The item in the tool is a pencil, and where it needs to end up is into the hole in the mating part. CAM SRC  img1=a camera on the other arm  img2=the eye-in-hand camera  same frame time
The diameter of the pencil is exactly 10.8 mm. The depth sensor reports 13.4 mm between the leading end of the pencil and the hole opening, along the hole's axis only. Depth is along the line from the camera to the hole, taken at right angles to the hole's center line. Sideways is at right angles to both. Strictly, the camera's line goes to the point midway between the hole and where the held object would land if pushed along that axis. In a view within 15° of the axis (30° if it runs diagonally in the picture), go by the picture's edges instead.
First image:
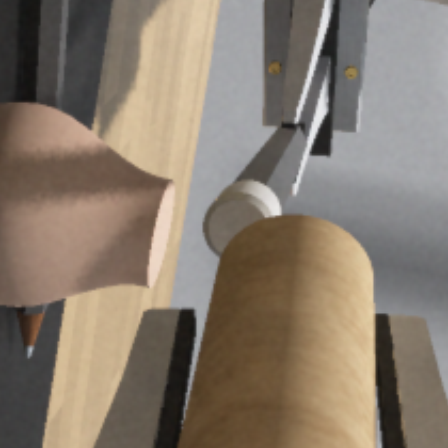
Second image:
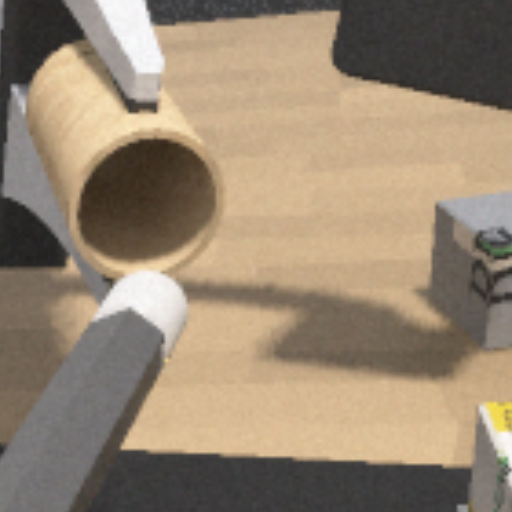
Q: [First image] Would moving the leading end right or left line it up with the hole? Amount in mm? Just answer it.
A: right, 8.9 mm

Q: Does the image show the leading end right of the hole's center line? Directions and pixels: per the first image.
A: no

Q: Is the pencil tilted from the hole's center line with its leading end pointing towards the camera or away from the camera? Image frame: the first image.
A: towards

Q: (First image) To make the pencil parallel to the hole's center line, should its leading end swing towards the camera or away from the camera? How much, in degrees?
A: away, 21°

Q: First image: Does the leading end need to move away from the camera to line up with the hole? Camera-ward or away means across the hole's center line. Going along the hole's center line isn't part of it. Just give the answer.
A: no

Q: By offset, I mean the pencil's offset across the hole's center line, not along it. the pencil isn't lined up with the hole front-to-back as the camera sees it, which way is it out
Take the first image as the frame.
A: back, away from the camera
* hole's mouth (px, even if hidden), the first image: (294,281)
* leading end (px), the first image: (238,229)
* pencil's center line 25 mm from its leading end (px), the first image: (254,201)
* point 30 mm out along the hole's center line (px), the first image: (305,172)
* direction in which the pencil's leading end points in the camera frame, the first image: [-0.06, 0.24, -0.97]
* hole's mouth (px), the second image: (146,207)
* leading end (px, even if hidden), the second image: (148,309)
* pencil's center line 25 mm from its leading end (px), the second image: (106,379)
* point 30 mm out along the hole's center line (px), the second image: (190,287)
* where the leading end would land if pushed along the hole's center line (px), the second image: (131,273)
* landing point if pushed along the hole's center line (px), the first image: (227,282)

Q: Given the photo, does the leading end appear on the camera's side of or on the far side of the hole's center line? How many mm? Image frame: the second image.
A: far side, 7.2 mm

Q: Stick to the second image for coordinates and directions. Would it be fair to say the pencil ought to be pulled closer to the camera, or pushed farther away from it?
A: pulled
